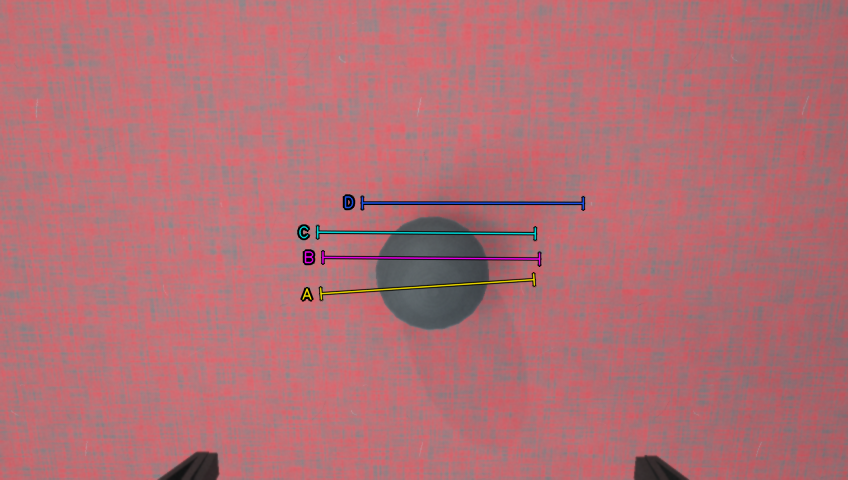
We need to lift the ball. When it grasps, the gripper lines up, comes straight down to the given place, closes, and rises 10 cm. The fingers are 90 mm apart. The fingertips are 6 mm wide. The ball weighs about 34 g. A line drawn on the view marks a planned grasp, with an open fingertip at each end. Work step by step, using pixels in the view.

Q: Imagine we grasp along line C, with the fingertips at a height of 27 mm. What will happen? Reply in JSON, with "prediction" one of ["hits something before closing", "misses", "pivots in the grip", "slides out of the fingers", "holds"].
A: Open fingertips: (317, 232) and (535, 233)
Way in: clear.
The fingers overlap it by 15 mm from their tips.
They meet a corner or a slope.
That's too steep for friction to hold.
Answer: {"prediction": "slides out of the fingers"}
